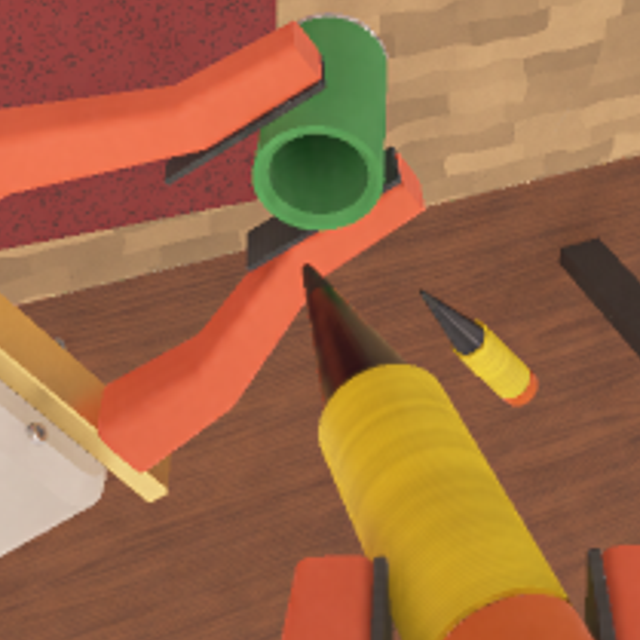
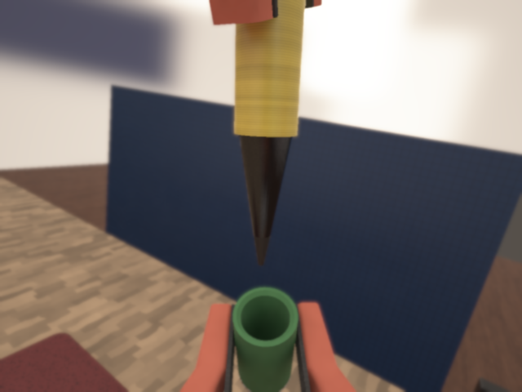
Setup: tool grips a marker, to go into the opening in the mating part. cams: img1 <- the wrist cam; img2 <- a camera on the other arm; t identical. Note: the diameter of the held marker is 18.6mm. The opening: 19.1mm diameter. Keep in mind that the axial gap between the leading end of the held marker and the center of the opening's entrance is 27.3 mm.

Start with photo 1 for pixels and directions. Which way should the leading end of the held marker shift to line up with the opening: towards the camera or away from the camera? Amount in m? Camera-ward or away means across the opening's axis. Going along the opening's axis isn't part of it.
Away, 0.0019 m
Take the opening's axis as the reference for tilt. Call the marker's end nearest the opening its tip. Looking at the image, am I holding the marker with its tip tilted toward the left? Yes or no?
Yes
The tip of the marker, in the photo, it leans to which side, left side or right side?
left
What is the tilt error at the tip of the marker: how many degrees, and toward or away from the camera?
12° away from the camera
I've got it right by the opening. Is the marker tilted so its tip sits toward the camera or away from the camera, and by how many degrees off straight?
Tip away from the camera, 12°
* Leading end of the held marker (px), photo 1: (306, 268)
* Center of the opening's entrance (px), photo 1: (318, 179)
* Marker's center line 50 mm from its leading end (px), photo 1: (401, 455)
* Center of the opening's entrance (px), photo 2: (265, 314)
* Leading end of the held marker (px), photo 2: (260, 264)
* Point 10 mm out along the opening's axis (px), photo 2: (265, 298)
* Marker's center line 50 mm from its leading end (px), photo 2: (266, 107)
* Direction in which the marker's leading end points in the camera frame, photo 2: [-0.03, 0.97, 0.26]
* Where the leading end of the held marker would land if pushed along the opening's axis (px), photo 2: (261, 312)
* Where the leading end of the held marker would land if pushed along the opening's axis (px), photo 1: (317, 171)
